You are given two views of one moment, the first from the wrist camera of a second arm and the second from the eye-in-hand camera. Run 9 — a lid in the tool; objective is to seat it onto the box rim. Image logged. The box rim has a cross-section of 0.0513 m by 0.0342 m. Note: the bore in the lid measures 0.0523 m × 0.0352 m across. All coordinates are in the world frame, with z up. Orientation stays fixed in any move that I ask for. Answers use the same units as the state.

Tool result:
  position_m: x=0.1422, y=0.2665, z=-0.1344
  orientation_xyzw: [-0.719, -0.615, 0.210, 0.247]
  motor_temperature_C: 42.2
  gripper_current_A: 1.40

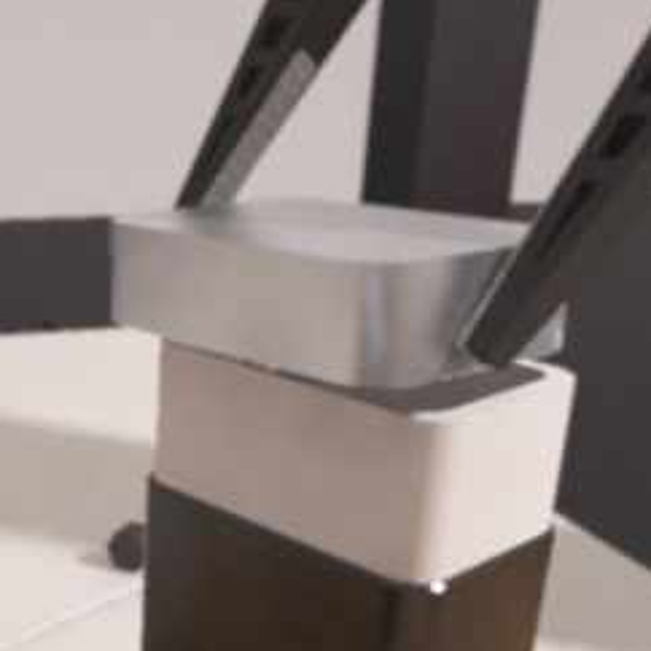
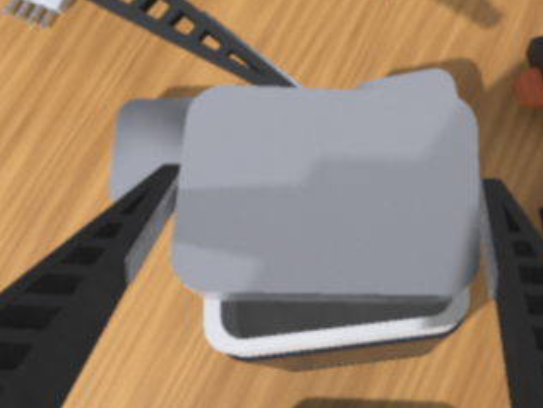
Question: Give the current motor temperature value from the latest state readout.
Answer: 42.2 C
